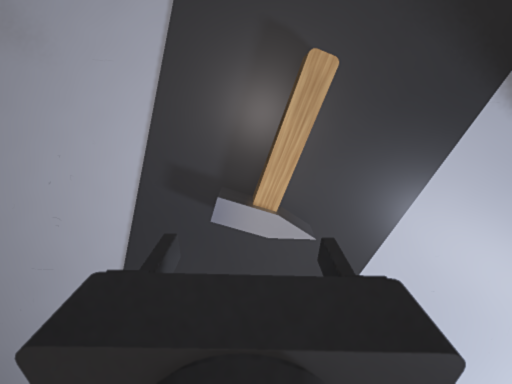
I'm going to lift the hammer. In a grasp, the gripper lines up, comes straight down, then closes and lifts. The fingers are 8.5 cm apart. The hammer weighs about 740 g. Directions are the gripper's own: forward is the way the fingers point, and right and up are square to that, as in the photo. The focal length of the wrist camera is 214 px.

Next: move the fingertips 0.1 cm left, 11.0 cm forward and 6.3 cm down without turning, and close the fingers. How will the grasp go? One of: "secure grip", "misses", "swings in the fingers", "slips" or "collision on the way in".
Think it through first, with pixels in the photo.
Open fingertips: (214, 231) and (285, 233)
Their height above the table: 1.5 cm
Way in: a finger hits the hammer at (293, 235).
Answer: collision on the way in

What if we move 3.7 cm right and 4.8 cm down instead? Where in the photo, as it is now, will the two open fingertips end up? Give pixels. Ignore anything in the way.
(239, 302) and (359, 304)

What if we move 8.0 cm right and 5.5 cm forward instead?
(294, 207) and (392, 210)

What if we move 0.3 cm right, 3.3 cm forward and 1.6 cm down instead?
(200, 235) and (308, 238)

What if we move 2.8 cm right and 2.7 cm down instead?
(226, 279) and (353, 282)

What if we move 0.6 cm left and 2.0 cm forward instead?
(181, 226) and (302, 229)

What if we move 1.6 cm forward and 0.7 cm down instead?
(188, 239) and (310, 242)

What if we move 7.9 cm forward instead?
(207, 193) and (295, 196)

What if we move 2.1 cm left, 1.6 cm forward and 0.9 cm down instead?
(158, 240) and (279, 243)
